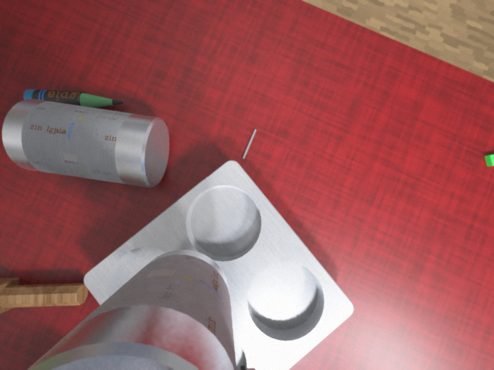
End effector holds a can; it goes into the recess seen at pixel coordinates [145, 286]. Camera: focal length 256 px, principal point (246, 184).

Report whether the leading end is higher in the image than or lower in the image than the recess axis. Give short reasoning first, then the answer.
Leading end at (181, 297), recess at (145, 286)
Gap along the axis ≈ 47.8 mm
Pushed straight in, it lands at (195, 277)
Its miss has a component of 8.4 px toward the top of the picture
Scale that way ≈ 1.18 px/mm
Offset = 8.4 / 1.18 = 7.1 mm
Answer: Higher

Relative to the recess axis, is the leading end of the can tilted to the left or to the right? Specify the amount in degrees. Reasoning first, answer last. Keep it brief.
Leading end at (181, 297)
50 mm back along its center line: (166, 335)
If it were straight, that would be at (157, 333)
The difference has a component of 8.9 px to the right
At about 2.04 px/mm, that's 8.9 / 2.04 = 4.4 mm
Its rear end leans asin(4.4 / 50) = 5° that way, so its leading end points to the left
Answer: 5° left

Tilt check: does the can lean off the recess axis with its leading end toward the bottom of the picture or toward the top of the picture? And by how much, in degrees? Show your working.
Leading end at (181, 297)
50 mm back along its center line: (166, 335)
If it were straight, that would be at (157, 333)
The difference has a component of 2.5 px toward the bottom of the picture
At about 2.12 px/mm, that's 2.5 / 2.12 = 1.2 mm
Its rear end leans asin(1.2 / 50) = 1° that way, so its leading end points toward the top of the picture
Answer: 1° up

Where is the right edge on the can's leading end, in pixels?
(226, 295)

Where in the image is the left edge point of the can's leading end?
(135, 299)

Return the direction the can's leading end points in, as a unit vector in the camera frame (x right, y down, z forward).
[-0.10, 0.06, 0.99]

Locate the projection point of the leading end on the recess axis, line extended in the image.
(118, 308)
